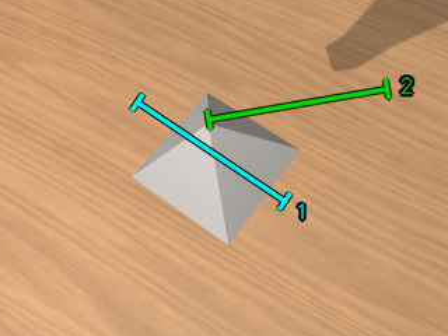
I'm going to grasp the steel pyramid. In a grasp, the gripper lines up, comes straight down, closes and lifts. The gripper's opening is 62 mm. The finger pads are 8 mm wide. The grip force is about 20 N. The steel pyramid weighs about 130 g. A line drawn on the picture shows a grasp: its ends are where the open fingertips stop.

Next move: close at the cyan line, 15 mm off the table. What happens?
It slips out of the fingers as they lift.
